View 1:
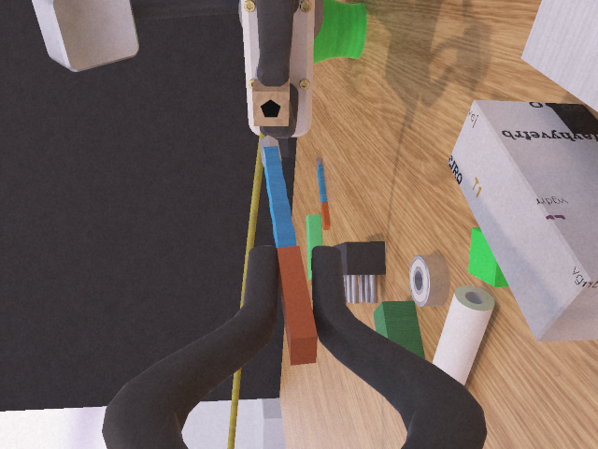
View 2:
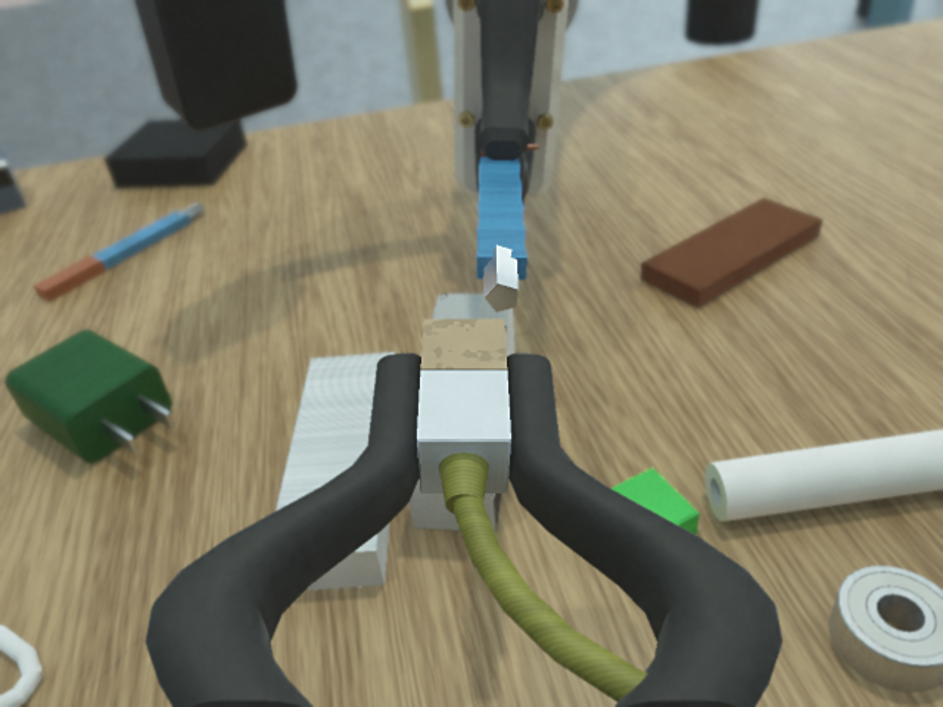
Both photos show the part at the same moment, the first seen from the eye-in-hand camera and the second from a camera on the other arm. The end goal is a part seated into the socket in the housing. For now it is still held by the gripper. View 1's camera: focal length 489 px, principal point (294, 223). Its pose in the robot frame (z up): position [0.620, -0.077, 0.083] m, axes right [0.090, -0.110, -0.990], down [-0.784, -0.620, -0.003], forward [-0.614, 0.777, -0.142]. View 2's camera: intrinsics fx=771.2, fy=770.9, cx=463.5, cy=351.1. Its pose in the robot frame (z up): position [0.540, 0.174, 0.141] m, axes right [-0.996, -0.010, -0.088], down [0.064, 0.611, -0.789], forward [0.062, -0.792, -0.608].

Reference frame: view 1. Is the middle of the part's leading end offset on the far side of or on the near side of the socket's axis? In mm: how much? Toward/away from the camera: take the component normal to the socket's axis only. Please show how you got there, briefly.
View 1: leading end at (268, 143), socket at (270, 109)
View 2: leading end at (502, 298), socket at (464, 347)
Let g be the gap along the axis, d the offset away from view 1's camera, and s the offset to the right in view 1
s ≈ 0.3 mm
In view 1 it looks 10.8 mm out along the axis: 0.42 g + 0.91 d = 10.8
In view 2 it looks 8.3 mm out along the axis: 0.69 g + 0.08 d - 0.72 s = 8.3
Solving: g = 11.6 mm, d = 6.5 mm
Final answer: 6.5 mm to the far side

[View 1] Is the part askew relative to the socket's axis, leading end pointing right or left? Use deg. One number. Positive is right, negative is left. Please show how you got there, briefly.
Leading end at (268, 143)
50 mm back along its center line: (285, 244)
If it were straight, that would be at (259, 241)
The difference has a component of 26.5 px right
At about 4.02 px/mm, that's 26.5 / 4.02 = 6.6 mm
Its tail end leans asin(6.6 / 50) = 8° that way, so its leading end points left
Final answer: -8

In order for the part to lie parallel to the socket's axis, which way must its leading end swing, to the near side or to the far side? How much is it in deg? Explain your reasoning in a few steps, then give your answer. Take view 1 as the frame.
Leading end at (268, 143)
50 mm back along its center line: (285, 244)
If it were straight, that would be at (259, 241)
The difference has a component of 1.8 px to the far side
At about 3.07 px/mm, that's 1.8 / 3.07 = 0.6 mm
Its tail end leans asin(0.6 / 50) = 1° that way, so its leading end points to the near side
Final answer: 1 degree to the far side

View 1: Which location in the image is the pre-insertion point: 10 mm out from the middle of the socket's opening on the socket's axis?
(269, 122)

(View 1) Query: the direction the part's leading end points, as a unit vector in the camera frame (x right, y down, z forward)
[-0.13, -0.63, 0.76]

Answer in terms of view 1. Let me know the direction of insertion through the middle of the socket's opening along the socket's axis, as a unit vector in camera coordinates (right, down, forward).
[0.00, -0.62, 0.79]

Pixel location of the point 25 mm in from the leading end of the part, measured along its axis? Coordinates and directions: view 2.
(500, 228)

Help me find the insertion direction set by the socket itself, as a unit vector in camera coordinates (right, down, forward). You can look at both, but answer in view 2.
[0.00, 0.70, -0.72]

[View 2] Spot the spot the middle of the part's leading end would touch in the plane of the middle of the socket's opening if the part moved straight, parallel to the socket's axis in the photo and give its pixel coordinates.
(505, 344)

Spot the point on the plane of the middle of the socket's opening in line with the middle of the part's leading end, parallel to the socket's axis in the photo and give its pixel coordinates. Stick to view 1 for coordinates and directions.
(269, 126)

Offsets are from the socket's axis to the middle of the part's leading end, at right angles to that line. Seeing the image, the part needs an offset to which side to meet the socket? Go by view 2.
The left

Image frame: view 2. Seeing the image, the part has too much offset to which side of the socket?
The right
